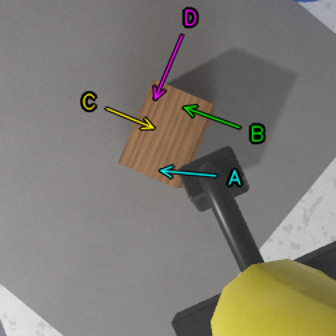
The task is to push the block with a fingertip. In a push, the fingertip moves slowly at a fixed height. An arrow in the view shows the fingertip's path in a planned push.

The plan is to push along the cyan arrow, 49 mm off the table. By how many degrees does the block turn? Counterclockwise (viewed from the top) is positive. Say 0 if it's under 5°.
-31
